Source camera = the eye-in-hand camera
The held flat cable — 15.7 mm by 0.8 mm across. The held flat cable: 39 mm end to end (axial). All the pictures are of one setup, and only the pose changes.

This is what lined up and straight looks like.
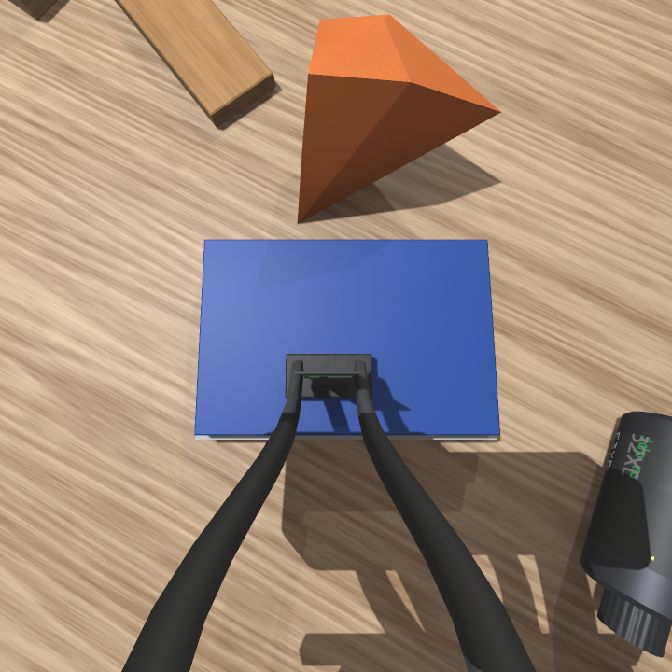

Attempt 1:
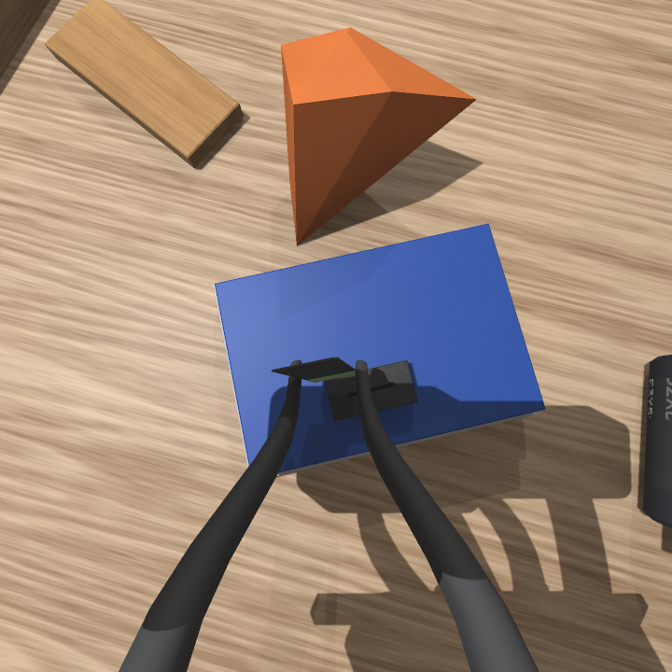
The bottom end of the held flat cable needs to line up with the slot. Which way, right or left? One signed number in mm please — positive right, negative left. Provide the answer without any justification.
11.9

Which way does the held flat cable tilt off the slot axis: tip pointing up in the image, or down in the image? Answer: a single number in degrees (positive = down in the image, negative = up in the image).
3.8

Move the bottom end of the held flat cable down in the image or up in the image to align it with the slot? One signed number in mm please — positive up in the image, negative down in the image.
-4.5
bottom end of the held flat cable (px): (336, 377)
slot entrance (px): (371, 390)
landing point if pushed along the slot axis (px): (336, 377)
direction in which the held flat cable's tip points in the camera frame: [0.21, 0.20, 0.96]

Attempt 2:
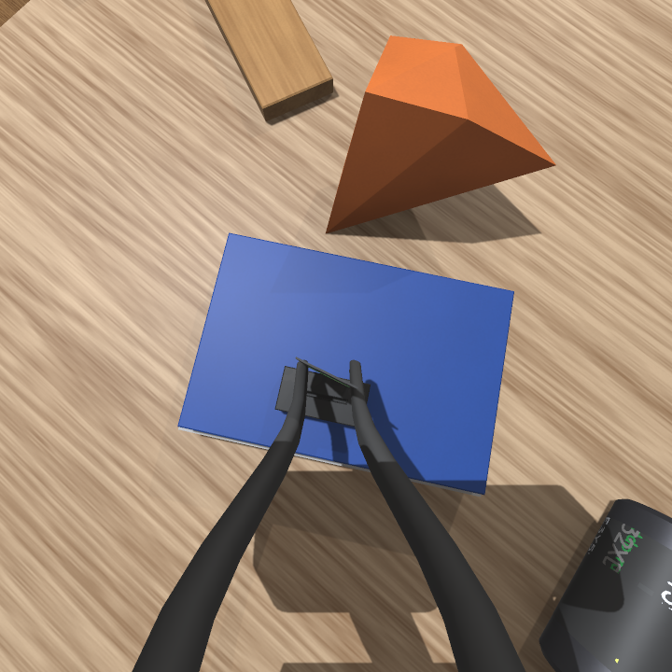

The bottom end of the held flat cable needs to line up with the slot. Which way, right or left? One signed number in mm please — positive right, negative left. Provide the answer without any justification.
-1.4

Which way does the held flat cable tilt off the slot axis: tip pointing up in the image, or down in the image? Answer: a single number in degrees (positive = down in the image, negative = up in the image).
0.1

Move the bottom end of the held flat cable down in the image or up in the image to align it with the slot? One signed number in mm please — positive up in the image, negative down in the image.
-7.1
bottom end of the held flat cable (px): (327, 375)
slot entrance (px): (322, 396)
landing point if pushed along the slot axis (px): (327, 375)
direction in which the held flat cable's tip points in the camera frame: [0.00, 0.14, 0.99]

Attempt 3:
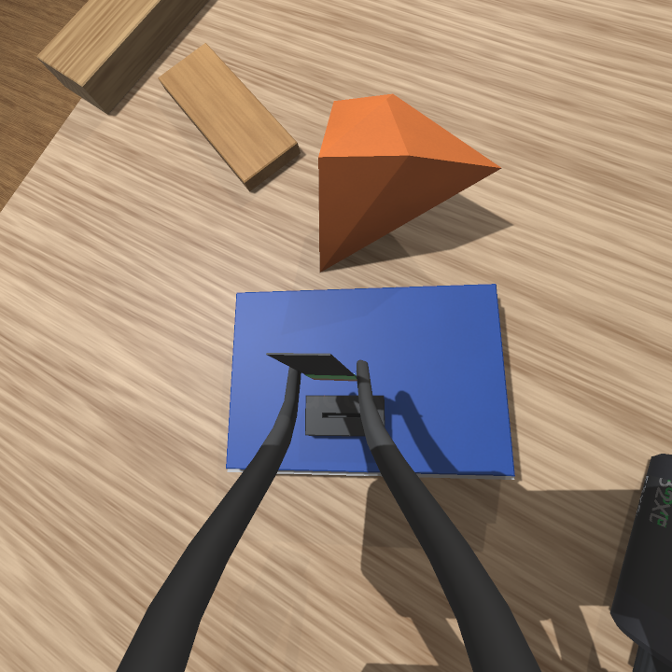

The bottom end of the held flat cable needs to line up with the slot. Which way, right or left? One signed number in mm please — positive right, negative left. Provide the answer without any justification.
1.2

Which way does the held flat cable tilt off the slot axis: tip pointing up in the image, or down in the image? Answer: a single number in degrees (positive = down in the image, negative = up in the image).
4.5

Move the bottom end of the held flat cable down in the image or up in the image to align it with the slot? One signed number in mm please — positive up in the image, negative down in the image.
-12.1
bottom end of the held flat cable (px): (336, 379)
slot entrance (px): (344, 415)
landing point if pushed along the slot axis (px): (340, 382)
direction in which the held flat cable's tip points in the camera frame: [0.25, 0.28, 0.93]
